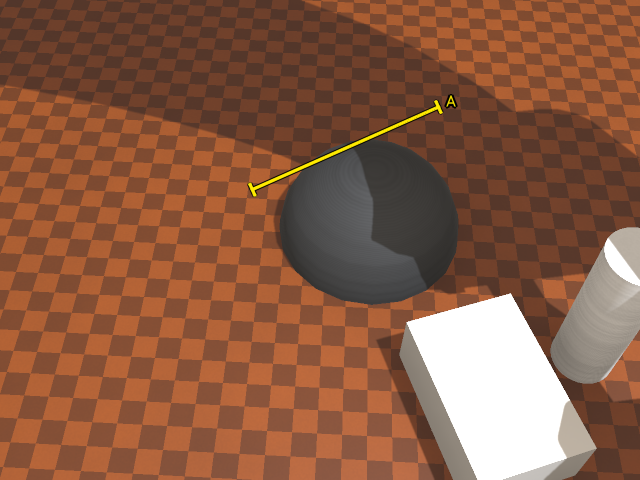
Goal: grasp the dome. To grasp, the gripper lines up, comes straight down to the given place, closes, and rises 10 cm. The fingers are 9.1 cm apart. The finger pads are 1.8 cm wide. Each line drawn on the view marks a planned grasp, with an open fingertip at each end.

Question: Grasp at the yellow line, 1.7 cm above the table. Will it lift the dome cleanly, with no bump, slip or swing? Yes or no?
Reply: No
